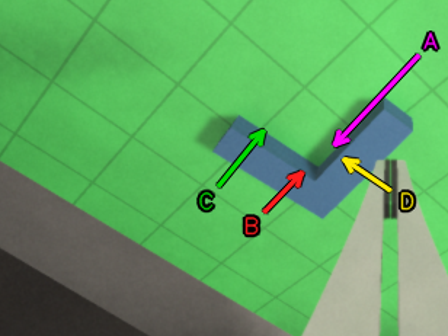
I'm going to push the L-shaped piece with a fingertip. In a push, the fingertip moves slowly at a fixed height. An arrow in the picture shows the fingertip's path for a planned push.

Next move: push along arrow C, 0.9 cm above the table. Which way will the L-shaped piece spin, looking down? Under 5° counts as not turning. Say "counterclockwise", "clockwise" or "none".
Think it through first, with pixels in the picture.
The push goes from (219, 185) to (263, 131).
In the picture, it goes mostly up.
The center of mass is at (318, 160).
The push's line passes left of the center of mass.
Pushing up, left of the center of mass, turns it clockwise.
Answer: clockwise
